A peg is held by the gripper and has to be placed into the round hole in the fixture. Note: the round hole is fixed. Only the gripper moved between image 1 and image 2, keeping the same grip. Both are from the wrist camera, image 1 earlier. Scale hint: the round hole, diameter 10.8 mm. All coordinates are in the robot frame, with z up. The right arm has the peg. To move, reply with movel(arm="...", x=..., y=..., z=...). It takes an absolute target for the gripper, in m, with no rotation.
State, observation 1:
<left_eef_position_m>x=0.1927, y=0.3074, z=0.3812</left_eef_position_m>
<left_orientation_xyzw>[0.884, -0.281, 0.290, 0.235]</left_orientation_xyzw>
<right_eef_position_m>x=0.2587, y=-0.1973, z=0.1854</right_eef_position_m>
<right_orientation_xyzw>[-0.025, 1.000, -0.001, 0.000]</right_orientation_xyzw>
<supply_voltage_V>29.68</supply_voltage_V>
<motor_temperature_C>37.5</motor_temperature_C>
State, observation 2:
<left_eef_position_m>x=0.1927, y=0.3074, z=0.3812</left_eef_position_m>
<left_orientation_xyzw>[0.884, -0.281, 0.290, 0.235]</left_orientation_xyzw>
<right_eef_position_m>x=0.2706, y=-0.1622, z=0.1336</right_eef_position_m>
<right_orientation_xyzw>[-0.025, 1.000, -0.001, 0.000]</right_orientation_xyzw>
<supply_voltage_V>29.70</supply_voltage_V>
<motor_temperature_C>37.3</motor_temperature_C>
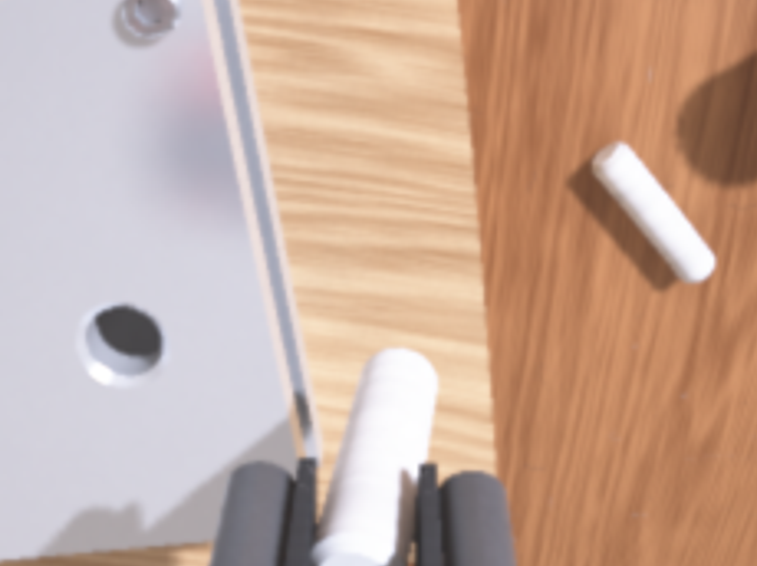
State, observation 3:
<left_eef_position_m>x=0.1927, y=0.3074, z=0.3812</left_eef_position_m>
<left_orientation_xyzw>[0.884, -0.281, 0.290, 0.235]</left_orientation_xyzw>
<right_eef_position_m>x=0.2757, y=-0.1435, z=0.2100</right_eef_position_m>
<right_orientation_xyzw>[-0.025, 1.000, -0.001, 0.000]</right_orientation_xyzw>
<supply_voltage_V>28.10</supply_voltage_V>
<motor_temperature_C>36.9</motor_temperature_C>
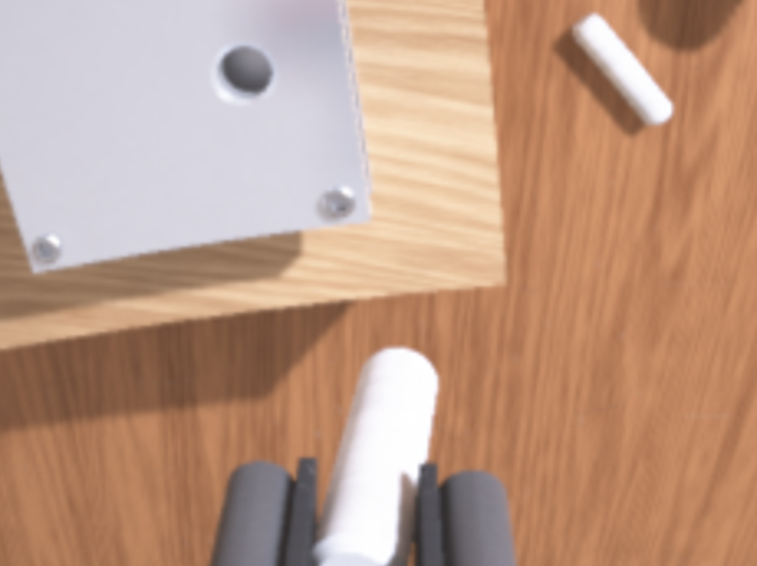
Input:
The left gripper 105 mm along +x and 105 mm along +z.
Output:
movel(arm="left", x=0.2977, y=0.3074, z=0.4862)
